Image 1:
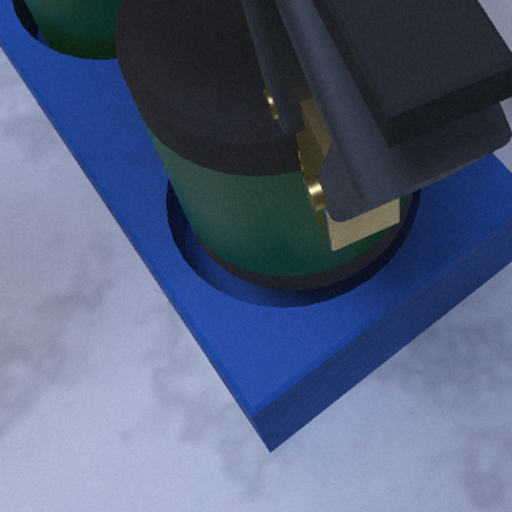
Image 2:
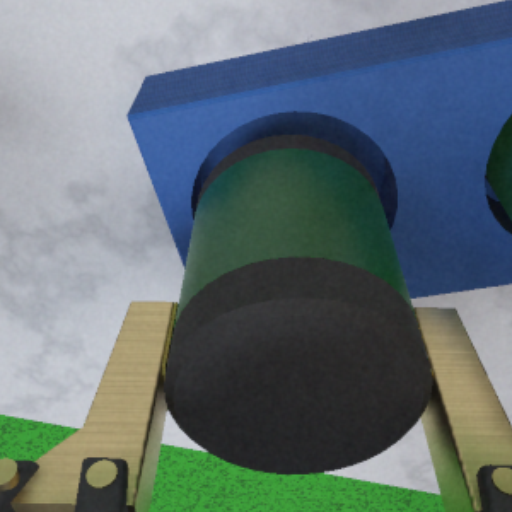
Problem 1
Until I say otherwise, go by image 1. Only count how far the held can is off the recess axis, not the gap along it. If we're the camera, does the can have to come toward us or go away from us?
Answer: away from us

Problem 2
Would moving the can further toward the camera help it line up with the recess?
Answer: No

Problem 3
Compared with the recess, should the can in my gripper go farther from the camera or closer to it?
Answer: It should go farther from the camera.

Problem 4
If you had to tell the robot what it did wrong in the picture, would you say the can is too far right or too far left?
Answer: I'd say it's too far right.
